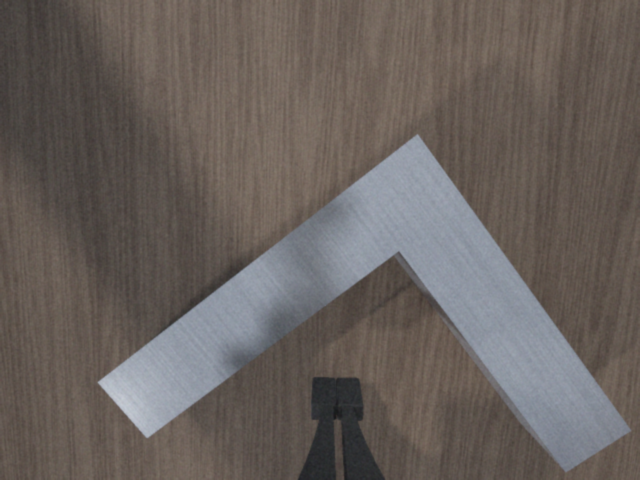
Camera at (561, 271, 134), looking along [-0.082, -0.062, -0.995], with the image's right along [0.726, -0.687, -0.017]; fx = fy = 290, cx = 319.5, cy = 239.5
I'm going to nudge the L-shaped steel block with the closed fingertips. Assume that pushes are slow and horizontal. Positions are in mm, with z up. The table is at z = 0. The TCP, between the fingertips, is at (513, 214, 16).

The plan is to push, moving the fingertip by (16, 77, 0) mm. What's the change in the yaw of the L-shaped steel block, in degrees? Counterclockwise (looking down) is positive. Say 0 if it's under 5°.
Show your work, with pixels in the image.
The push goes from (335, 384) to (234, 228).
In the image, it goes mostly up.
The center of mass is at (370, 304).
The push's line passes left of the center of mass.
Pushing up, left of the center of mass, turns it clockwise.
Answer: -27
